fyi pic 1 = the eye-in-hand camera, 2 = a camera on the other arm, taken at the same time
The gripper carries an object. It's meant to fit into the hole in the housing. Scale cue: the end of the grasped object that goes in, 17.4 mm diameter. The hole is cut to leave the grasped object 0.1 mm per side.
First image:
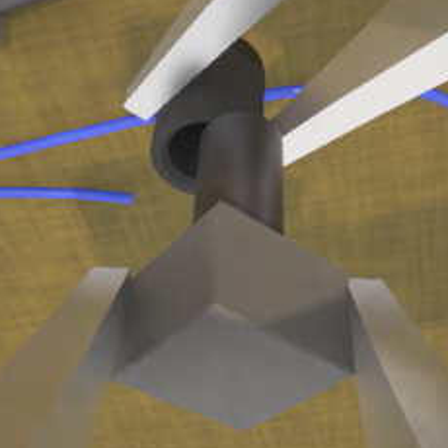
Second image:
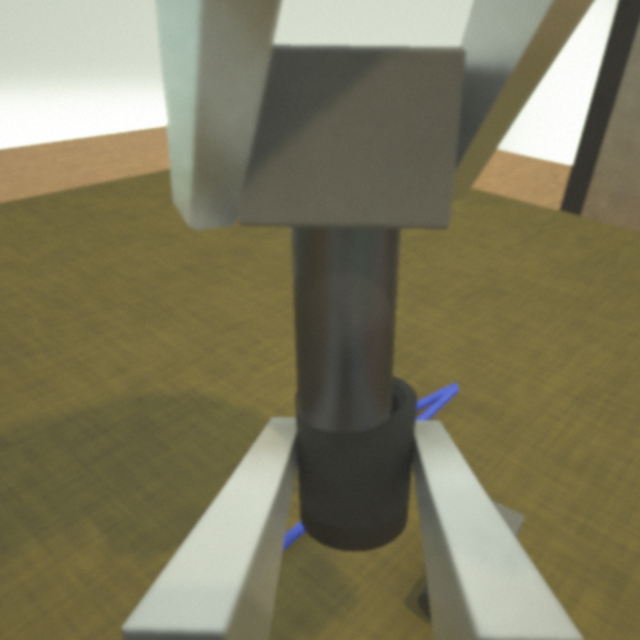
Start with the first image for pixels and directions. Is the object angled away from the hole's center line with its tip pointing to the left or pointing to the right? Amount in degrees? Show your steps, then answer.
Tip at [241, 144]
50 mm back along its center line: [232, 348]
If it were straight, that would be at [232, 348]
The difference has a component of 0.0 px to the left
At about 6.13 px/mm, that's 0.0 / 6.13 = 0.0 mm
Its back end leans asin(0.0 / 50) = 0° that way
=> 0 degrees
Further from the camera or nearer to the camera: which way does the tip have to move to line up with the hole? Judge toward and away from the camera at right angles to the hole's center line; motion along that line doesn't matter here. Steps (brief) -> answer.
The first image: tip at [241, 144], hole at [206, 157]
The second image: tip at [344, 407], hole at [356, 395]
Let g be the gap along the axis, d the offset away from the first image's camera, and s the offset to the right in the first image
s ≈ 7.3 mm
In the first image it looks -3.5 mm out along the axis: 0.68 g + 0.73 d - 0.03 s = -3.5
In the second image it looks -2.4 mm out along the axis: 0.88 g + 0.39 d - 0.27 s = -2.4
Solving: g = 2.6 mm, d = -6.9 mm
=> further
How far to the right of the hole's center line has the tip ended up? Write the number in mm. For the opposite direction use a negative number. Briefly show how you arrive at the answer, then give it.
Tip at [241, 144], hole at [206, 157]
Gap along the axis ≈ 2.5 mm
Pushed straight in, it lands at [242, 136]
Its miss has a component of 33.7 px to the right
Scale that way ≈ 4.61 px/mm
Offset = 33.7 / 4.61 = 7.3 mm
=> 7.3
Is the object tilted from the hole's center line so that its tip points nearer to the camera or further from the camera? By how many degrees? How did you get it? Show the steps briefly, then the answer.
If it were straight, the object would be seen about 41° from end-on
It's seen about 41° from end-on
Its back end leans 41 - 41 = 0°
=> 0 degrees
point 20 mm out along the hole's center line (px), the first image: [200, 224]
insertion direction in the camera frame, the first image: [0.04, -0.75, 0.66]
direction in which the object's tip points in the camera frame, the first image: [0.04, -0.75, 0.66]
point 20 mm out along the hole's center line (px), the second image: [358, 300]
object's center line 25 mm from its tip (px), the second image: [345, 274]
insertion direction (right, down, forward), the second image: [-0.01, 0.88, 0.47]
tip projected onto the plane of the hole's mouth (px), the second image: [344, 419]
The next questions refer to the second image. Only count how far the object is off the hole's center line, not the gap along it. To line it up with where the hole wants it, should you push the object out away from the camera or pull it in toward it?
Push out
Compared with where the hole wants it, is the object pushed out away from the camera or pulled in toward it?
Pulled in
